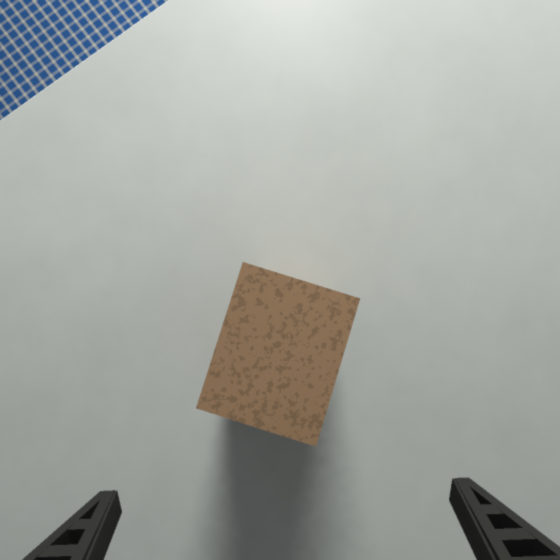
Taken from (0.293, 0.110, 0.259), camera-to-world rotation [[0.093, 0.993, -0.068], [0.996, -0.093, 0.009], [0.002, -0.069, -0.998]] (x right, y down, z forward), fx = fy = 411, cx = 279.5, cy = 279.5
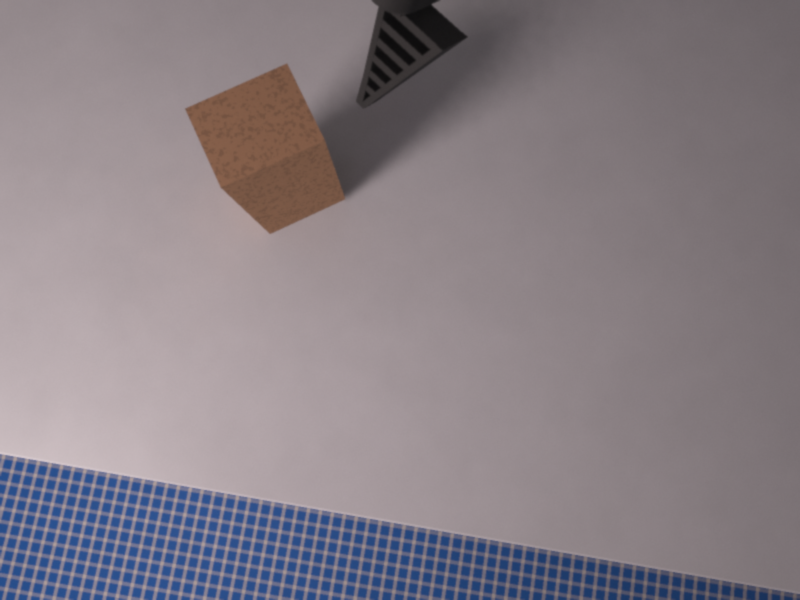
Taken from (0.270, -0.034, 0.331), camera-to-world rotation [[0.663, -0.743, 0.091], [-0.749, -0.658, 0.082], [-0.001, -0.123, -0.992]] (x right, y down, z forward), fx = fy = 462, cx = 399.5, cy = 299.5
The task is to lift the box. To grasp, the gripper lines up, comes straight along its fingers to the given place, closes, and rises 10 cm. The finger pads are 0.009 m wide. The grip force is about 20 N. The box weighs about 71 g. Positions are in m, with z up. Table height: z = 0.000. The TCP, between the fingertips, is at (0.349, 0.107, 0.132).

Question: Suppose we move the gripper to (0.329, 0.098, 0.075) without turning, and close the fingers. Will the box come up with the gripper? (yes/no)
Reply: yes

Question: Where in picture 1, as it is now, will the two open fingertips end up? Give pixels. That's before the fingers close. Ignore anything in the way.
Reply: (146, 396) and (370, 388)

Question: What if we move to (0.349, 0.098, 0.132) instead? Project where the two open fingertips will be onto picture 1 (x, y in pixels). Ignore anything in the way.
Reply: (90, 503) and (421, 491)

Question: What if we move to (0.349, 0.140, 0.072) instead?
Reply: (247, 430) and (468, 422)
